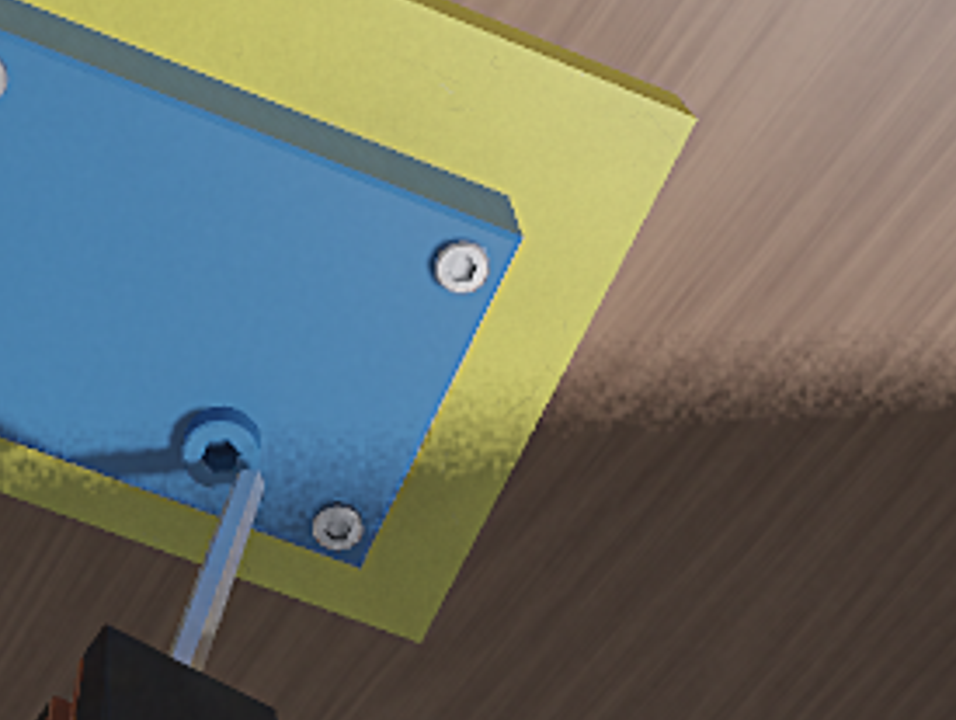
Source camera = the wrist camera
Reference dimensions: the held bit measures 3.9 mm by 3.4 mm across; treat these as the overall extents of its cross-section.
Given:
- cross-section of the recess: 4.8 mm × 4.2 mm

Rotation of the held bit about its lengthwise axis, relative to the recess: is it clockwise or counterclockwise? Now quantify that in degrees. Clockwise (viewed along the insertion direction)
Unclear from this view: probably between 19 degrees clockwise and 10 degrees counterclockwise. A closer look or another angle would help.

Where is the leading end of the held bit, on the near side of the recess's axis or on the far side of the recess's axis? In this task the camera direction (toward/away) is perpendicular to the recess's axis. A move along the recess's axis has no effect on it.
Far side

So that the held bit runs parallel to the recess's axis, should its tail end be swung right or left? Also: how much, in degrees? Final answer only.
Right, 6 degrees

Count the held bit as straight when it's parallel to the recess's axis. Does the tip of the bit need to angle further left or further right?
Further left

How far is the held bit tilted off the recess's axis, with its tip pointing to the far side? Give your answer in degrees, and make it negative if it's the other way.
-1
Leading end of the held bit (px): (249, 482)
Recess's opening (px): (220, 457)
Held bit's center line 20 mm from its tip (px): (220, 564)
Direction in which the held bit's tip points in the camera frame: [0.17, -0.46, 0.87]
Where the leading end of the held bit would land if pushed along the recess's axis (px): (250, 470)
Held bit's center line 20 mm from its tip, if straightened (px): (240, 564)
